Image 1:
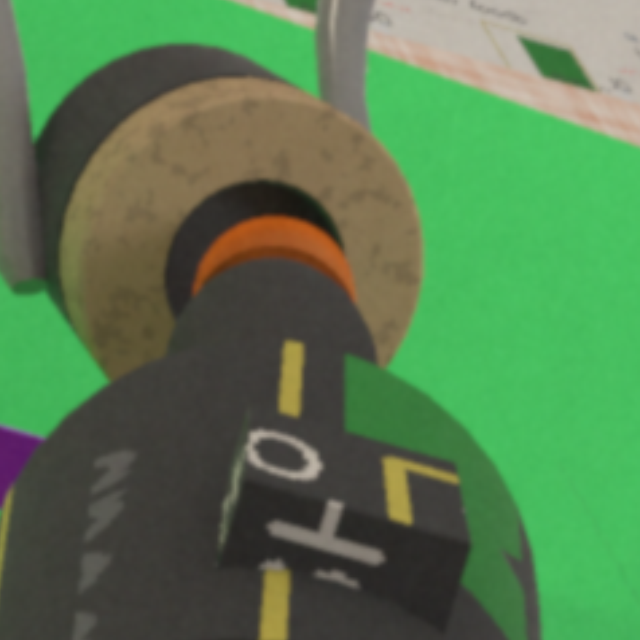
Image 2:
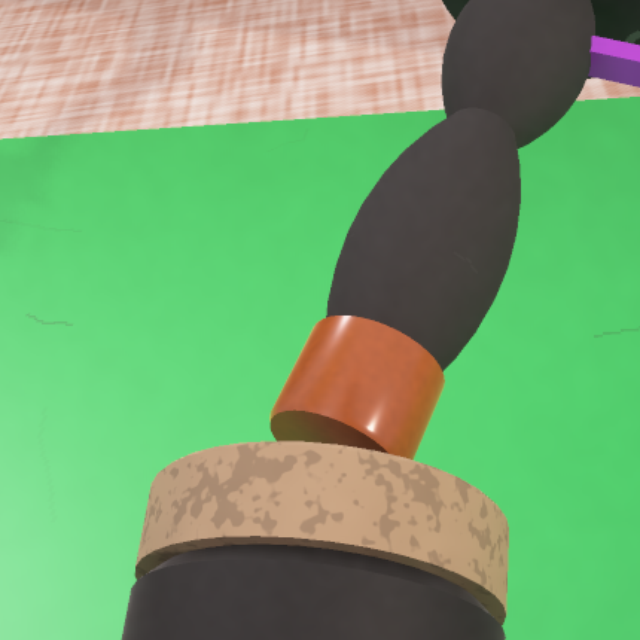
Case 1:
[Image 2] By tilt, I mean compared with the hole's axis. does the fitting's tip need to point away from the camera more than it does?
yes
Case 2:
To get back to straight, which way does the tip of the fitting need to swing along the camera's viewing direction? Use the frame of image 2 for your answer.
Away from the camera
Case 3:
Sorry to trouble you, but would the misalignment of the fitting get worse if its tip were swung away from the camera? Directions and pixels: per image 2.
No
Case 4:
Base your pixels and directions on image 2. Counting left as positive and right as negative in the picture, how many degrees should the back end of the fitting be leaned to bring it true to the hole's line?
17°
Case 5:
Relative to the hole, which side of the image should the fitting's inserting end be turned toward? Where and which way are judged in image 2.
Right
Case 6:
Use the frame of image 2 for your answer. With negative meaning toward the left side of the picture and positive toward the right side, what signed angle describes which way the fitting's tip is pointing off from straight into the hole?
-17°
